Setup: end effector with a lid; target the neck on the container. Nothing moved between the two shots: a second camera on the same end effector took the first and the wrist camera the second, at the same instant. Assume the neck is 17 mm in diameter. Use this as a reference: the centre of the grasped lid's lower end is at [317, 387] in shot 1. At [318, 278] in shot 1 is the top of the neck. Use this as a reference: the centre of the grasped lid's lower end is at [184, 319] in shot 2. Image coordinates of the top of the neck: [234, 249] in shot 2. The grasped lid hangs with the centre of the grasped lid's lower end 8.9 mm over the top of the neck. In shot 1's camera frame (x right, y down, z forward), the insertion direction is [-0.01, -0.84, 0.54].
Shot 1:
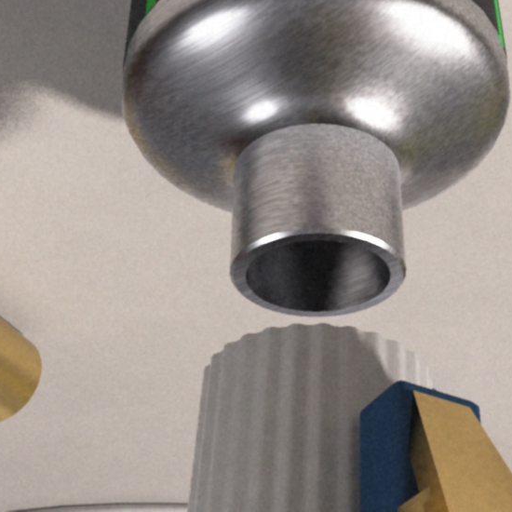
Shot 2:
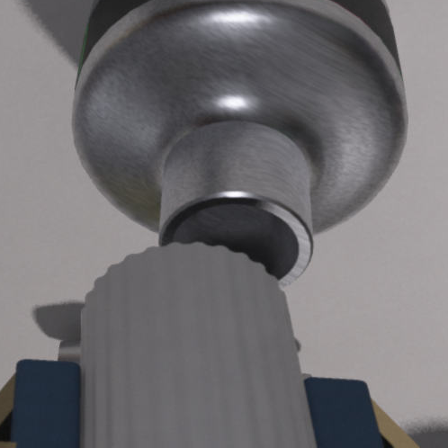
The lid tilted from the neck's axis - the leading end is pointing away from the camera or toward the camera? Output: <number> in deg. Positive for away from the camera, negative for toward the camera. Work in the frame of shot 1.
7

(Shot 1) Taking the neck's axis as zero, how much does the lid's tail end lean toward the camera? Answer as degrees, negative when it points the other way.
7

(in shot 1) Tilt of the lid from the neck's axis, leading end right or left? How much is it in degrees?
Right, 2°

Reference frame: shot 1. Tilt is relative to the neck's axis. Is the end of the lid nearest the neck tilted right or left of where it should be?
right

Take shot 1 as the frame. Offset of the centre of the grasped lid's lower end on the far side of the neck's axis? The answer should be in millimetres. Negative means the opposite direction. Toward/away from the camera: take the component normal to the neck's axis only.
5.6
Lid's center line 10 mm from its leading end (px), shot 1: [314, 484]
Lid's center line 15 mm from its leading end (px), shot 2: [194, 433]
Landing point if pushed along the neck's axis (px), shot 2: [186, 258]
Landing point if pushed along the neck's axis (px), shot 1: [316, 305]
